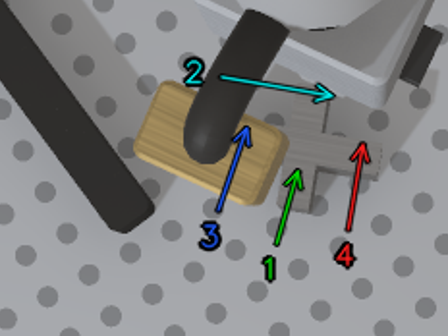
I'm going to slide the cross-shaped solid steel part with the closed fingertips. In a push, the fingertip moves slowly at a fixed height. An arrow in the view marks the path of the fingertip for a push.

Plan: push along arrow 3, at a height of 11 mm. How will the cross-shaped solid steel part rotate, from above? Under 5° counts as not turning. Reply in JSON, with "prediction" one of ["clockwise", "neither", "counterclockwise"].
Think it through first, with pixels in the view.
The push goes from (218, 210) to (246, 128).
In the view, it goes mostly up.
The center of mass is at (304, 150).
The push's line passes left of the center of mass.
Pushing up, left of the center of mass, turns it clockwise.
Answer: {"prediction": "clockwise"}
